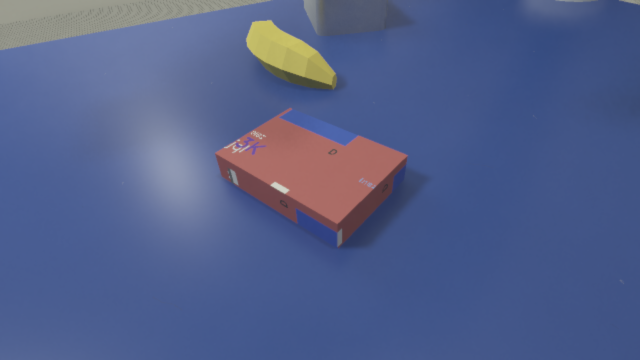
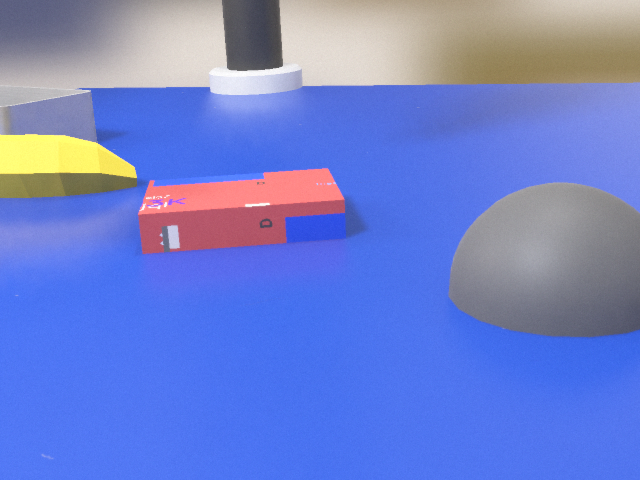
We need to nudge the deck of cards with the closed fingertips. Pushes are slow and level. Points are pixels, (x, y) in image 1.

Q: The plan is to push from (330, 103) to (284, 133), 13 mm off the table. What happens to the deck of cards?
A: It slides, and turns counterclockwise by about 20° (seen from above).
